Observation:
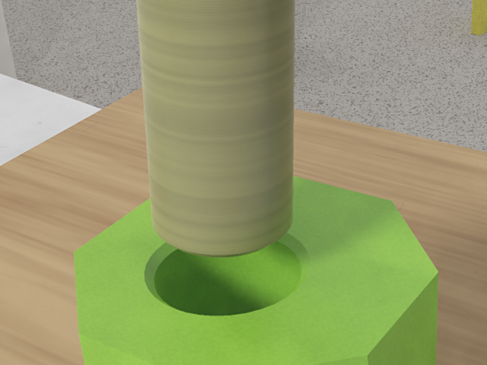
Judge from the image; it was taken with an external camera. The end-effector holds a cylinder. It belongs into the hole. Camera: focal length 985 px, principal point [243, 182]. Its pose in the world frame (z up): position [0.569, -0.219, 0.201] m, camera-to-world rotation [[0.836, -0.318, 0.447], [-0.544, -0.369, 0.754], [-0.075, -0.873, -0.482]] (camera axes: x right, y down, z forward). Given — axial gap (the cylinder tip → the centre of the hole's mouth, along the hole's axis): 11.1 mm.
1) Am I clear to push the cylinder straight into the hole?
No. Swing the cylinder's top 3 degrees to the left, pivoting on its tip. Then push it straight in.

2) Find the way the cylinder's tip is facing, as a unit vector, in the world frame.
[-0.05, 0.03, -1.00]

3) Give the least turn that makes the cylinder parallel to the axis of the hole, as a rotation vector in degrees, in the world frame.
[-2, -3, 0]

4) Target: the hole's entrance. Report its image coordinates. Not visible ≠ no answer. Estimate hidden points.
[227, 265]

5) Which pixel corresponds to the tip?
[222, 223]

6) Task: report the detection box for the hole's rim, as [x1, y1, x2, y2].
[153, 226, 301, 310]

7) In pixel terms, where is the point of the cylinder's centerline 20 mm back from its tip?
[220, 142]

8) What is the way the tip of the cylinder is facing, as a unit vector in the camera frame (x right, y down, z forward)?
[0.02, 0.88, 0.48]

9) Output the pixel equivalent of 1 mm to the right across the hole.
4.4

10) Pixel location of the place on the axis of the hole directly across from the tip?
[222, 223]

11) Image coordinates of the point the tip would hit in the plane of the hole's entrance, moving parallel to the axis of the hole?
[226, 265]

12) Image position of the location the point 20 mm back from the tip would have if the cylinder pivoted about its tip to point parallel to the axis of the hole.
[214, 143]
